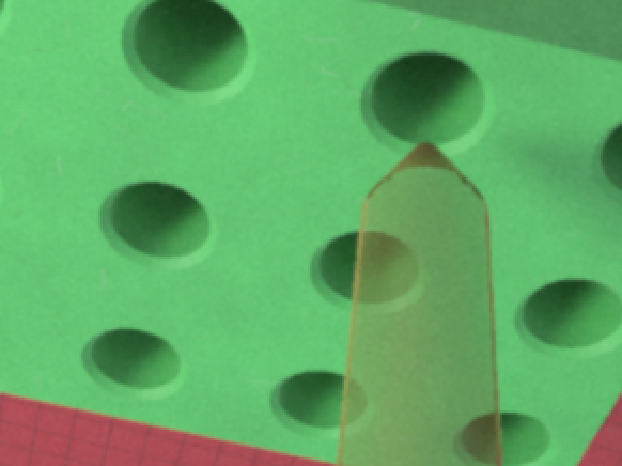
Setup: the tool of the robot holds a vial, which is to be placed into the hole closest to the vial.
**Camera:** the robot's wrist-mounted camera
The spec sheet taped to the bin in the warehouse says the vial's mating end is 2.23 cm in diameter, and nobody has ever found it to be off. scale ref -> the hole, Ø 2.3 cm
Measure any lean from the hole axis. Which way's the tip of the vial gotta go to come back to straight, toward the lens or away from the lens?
Toward
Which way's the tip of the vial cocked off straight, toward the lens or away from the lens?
Away
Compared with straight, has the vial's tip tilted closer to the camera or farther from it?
Farther from the camera.
